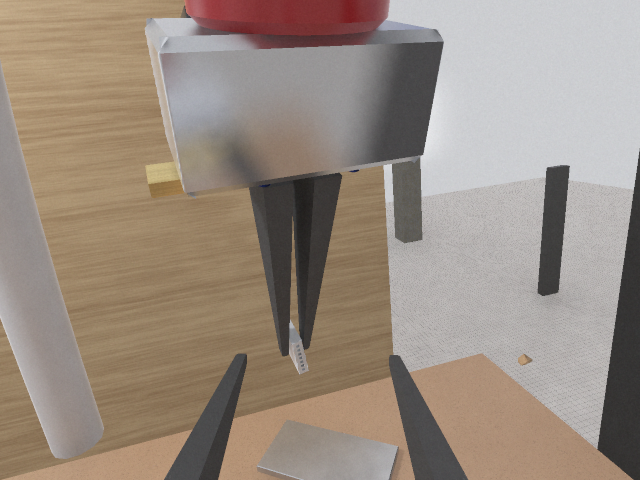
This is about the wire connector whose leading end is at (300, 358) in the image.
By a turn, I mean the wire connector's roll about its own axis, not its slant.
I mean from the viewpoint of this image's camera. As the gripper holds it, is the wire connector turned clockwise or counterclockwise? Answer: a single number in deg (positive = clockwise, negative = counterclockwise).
-8
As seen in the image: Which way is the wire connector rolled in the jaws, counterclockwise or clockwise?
Counterclockwise
